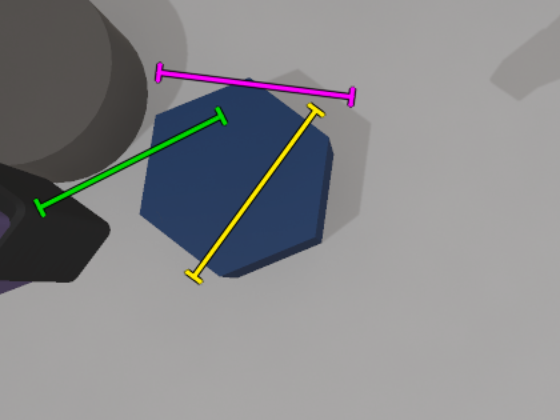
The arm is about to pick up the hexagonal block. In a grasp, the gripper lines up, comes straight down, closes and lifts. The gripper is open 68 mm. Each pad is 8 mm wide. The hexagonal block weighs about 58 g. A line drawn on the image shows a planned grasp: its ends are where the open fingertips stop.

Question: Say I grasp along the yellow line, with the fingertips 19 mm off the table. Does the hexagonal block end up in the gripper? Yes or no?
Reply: Yes
